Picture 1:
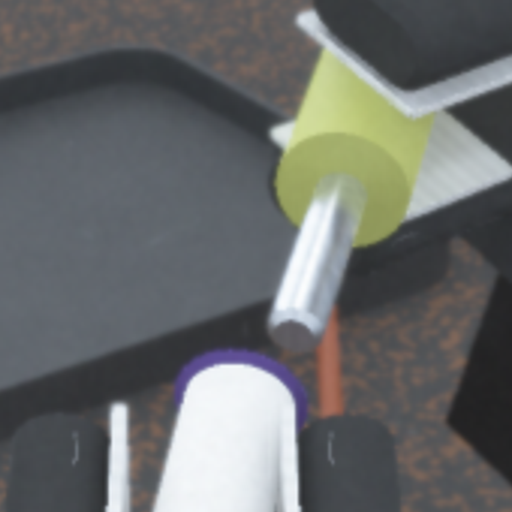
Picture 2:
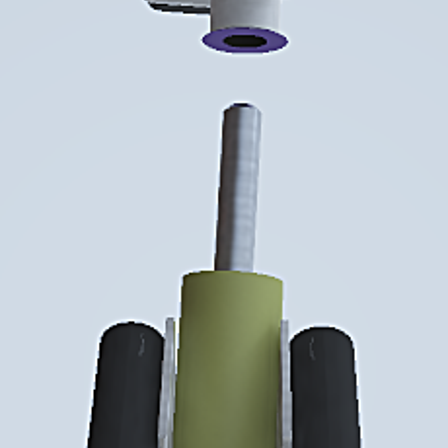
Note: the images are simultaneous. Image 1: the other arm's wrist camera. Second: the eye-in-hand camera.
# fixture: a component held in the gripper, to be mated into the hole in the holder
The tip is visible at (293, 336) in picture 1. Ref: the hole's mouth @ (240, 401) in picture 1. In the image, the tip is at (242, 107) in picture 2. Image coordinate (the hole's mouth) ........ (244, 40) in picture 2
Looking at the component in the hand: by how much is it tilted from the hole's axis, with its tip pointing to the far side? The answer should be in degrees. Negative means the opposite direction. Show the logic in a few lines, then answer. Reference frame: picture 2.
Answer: If it were straight, the component would be seen about 76° from end-on
It's seen about 72° from end-on
Its rear end leans 76 - 72 = 4° to the near side, so its tip points to the far side
So: 4

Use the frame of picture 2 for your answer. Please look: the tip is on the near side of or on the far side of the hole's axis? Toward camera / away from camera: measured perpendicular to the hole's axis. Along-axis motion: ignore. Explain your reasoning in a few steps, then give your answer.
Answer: Picture 2: tip at (242, 107), hole at (244, 40)
Picture 1: tip at (293, 336), hole at (240, 401)
Let g be the gap along the axis, d the offset away from picture 2's camera, and s the offset to the right in picture 2
s ≈ -0.1 mm
In picture 2 it looks 6.6 mm out along the axis: 0.96 g + 0.29 d = 6.6
In picture 1 it looks 2.5 mm across the axis (right is positive): -1.0 d + 0.01 s = 2.5
Solving: g = 7.6 mm, d = -2.5 mm
So: Near side

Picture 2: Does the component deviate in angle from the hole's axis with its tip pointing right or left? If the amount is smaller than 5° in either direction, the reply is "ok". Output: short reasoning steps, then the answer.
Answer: Tip at (242, 107)
30 mm back along its center line: (226, 399)
If it were straight, that would be at (236, 400)
The difference has a component of 9.8 px left
At about 9.95 px/mm, that's 9.8 / 9.95 = 1.0 mm
Its rear end leans asin(1.0 / 30) = 2° that way, so its tip points right
So: ok
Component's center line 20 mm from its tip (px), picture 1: (347, 176)
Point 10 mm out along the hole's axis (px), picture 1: (263, 304)
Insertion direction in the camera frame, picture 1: [-0.17, 0.70, -0.70]
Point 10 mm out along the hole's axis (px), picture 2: (242, 135)
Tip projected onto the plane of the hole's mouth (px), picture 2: (244, 33)
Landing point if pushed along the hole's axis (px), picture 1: (277, 411)
